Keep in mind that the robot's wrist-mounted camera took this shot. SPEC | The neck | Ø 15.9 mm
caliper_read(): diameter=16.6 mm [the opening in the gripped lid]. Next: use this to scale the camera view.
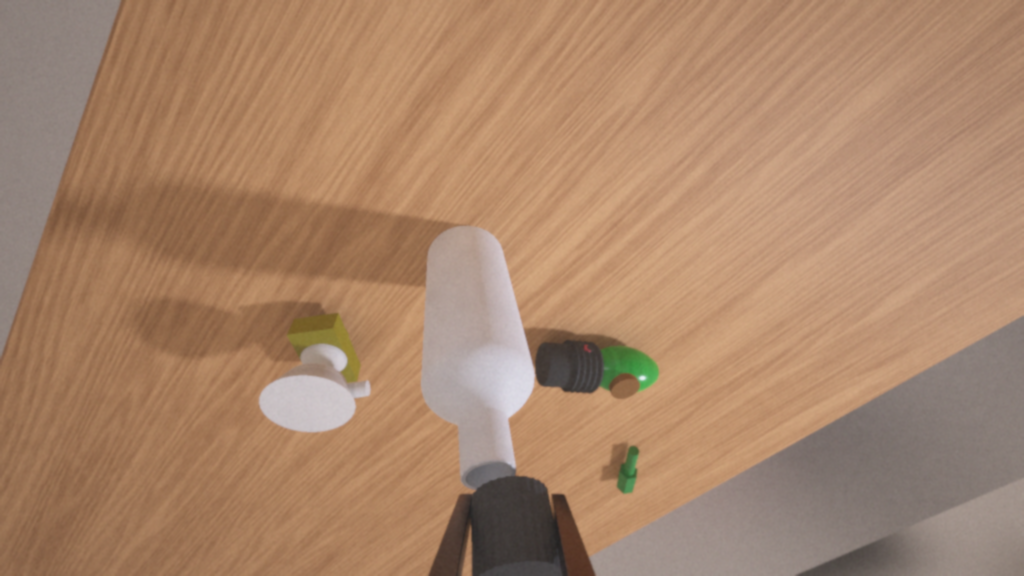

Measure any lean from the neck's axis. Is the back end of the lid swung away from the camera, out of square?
No
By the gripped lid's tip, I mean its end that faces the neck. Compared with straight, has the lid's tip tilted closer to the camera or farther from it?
Farther from the camera.
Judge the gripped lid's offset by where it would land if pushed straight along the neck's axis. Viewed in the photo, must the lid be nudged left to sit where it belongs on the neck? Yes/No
Yes
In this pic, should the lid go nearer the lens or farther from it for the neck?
Nearer
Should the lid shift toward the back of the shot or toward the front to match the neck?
Toward the front
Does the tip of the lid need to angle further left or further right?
Further left
